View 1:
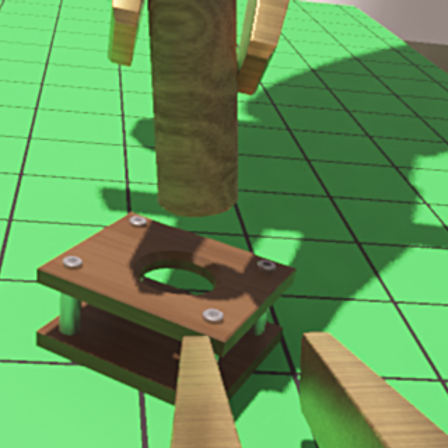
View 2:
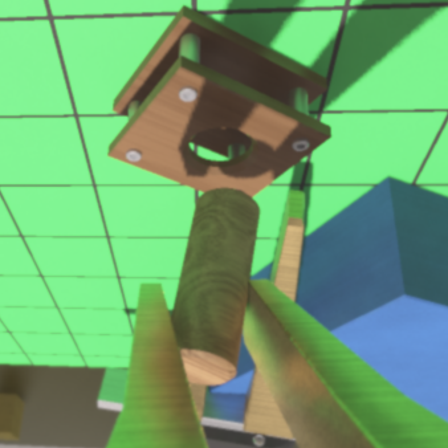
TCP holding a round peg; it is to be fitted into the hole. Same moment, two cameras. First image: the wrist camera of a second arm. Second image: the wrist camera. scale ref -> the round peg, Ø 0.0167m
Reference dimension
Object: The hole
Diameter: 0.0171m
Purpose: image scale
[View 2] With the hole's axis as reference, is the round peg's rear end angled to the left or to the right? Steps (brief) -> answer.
Leading end at (228, 205)
30 mm back along its center line: (209, 306)
If it were straight, that would be at (228, 312)
The difference has a component of 18.4 px to the left
At about 4.29 px/mm, that's 18.4 / 4.29 = 4.3 mm
Its rear end leans asin(4.3 / 30) = 8° that way, so its leading end points to the right
Answer: Left
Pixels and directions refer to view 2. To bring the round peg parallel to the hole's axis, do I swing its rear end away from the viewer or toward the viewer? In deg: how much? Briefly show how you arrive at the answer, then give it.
Leading end at (228, 205)
30 mm back along its center line: (209, 306)
If it were straight, that would be at (228, 312)
The difference has a component of 4.5 px toward the viewer
At about 1.73 px/mm, that's 4.5 / 1.73 = 2.6 mm
Its rear end leans asin(2.6 / 30) = 5° that way, so its leading end points away from the viewer
Answer: 5 deg away
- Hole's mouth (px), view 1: (178, 271)
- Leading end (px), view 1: (197, 204)
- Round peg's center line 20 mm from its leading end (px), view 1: (195, 107)
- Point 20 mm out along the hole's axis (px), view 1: (189, 187)
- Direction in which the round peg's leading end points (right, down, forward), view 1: [0.05, 0.87, 0.49]
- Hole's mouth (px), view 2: (220, 152)
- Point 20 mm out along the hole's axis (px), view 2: (220, 215)
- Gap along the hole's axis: 16.5 mm
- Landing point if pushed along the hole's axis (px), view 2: (228, 154)
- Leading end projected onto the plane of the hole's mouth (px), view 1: (188, 273)
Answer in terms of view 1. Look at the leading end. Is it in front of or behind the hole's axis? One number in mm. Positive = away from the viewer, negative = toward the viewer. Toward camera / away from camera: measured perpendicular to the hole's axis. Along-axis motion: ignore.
-0.5
